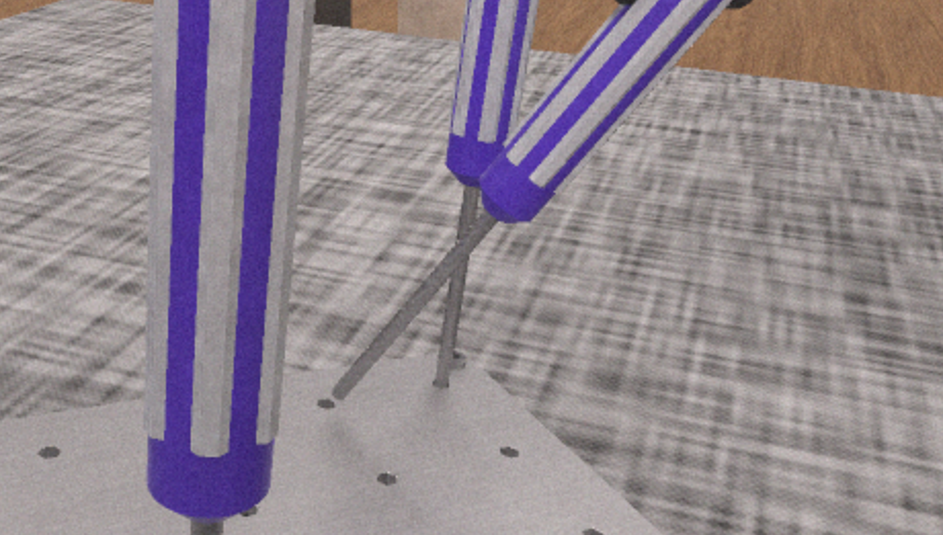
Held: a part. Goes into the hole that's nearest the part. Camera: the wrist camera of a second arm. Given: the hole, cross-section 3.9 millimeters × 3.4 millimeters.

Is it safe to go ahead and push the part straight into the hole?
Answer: Not yet. Tilt the part's rear end 29.4° left and 4.2° away from the camera, pivoting on its tip. Turn it 2.0° counterclockwise, as seen from its rear end. Move the part 1.7 mm left and 3.2 mm away from the camera. Then push it straight in.
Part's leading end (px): (336, 395)
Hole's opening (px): (326, 403)
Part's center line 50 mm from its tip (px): (500, 205)
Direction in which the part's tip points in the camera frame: [-0.59, 0.71, 0.39]
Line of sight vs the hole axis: 58.4°
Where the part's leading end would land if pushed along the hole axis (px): (334, 413)
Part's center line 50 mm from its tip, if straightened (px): (364, 147)
